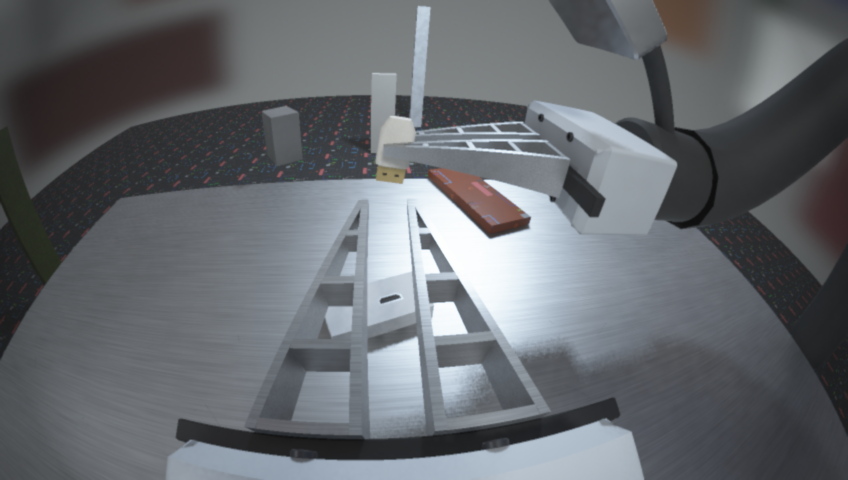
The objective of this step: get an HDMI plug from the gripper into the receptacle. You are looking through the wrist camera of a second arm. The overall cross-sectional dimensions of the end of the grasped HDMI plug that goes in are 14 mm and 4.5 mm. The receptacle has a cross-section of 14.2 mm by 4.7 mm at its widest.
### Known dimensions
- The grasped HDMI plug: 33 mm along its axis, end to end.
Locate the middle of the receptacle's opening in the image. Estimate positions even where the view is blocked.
[389, 298]
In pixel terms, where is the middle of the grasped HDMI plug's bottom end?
[389, 180]
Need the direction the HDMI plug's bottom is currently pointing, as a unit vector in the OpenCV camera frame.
[-0.20, 0.82, 0.54]
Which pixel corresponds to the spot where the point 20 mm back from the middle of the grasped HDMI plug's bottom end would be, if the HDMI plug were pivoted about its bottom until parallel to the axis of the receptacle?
[390, 144]
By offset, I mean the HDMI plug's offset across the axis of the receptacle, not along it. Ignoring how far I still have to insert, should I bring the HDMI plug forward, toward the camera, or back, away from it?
I should bring it forward.
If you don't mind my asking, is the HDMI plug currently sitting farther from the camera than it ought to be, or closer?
farther
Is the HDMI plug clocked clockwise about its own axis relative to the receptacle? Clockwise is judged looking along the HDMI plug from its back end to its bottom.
Yes
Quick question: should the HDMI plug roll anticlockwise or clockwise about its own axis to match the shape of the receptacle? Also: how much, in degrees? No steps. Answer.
Anticlockwise, 21 deg
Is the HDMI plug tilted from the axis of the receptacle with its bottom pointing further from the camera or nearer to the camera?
Nearer
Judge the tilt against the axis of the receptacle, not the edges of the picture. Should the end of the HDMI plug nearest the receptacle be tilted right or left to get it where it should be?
right
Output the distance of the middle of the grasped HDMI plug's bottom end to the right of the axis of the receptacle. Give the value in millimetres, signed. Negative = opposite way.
-1
